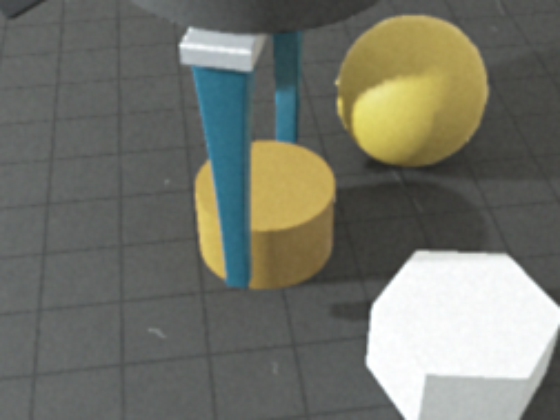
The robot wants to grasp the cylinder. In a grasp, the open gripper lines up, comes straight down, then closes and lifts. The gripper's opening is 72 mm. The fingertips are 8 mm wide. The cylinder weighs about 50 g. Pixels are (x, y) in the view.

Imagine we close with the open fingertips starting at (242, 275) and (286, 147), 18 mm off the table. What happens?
It's held firmly, and lifts cleanly.
